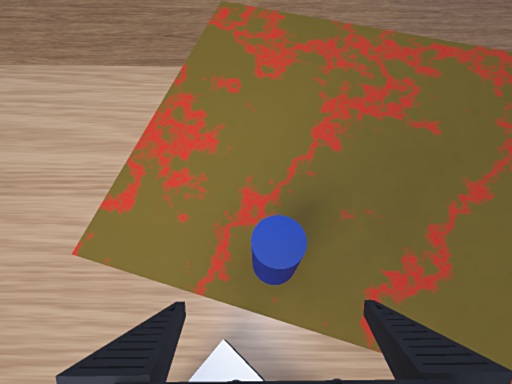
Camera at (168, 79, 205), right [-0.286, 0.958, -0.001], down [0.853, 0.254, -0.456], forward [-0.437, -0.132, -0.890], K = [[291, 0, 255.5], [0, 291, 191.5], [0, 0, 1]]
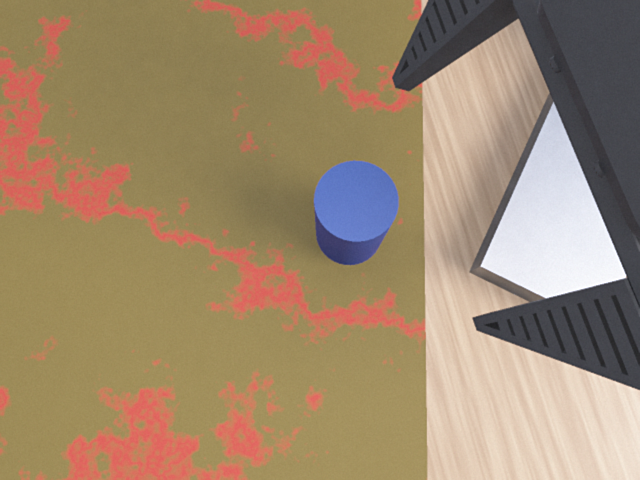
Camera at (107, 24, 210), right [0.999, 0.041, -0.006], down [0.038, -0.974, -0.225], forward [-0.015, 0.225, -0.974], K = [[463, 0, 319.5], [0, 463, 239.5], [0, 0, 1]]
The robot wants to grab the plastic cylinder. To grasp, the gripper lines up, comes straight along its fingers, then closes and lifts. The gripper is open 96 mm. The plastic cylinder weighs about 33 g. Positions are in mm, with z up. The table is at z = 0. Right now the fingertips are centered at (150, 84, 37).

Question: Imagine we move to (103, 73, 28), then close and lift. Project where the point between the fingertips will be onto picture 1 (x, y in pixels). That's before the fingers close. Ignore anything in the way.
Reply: (276, 229)

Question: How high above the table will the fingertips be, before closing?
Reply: 28 mm

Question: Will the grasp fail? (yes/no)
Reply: no

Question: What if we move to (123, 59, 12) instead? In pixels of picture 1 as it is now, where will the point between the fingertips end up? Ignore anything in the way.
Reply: (247, 258)

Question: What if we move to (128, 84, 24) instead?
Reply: (282, 272)

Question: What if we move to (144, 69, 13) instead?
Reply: (252, 294)

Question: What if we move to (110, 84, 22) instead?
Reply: (289, 246)

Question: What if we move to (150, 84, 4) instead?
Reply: (271, 313)

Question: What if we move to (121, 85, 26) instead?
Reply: (287, 262)

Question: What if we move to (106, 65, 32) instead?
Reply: (263, 226)
